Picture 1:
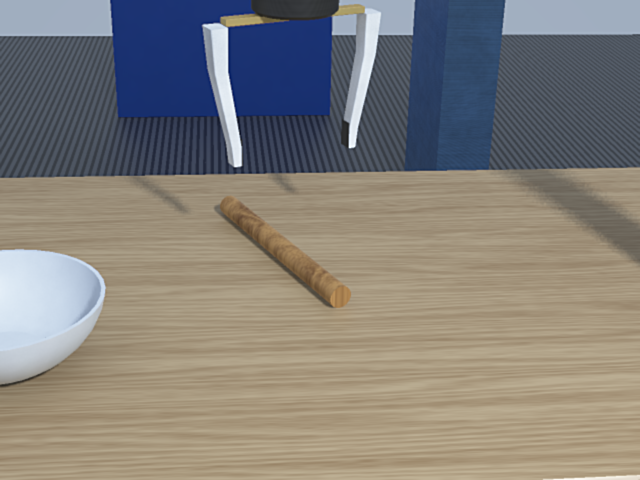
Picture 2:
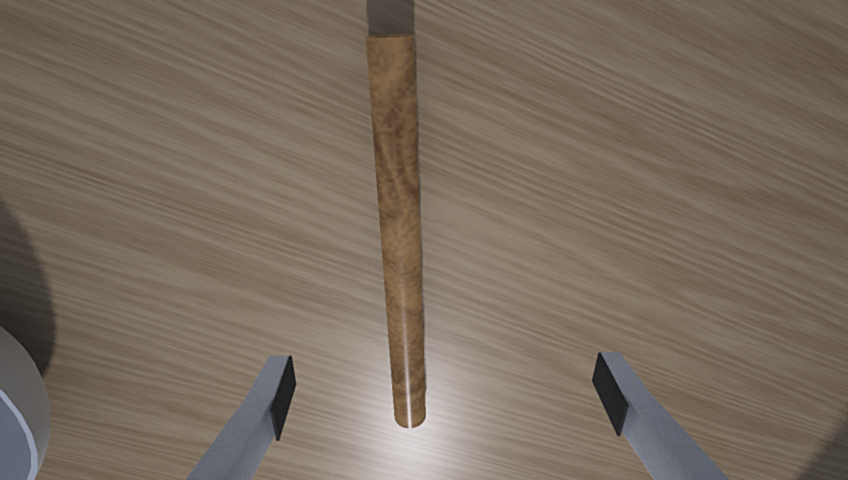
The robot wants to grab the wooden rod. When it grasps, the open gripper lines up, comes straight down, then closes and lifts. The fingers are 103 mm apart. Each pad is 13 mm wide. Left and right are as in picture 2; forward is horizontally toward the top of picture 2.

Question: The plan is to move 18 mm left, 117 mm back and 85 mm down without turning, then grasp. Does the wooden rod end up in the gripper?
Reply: Yes.

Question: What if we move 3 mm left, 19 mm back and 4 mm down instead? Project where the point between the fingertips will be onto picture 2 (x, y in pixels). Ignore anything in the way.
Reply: (436, 400)

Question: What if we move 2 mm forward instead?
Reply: (445, 363)
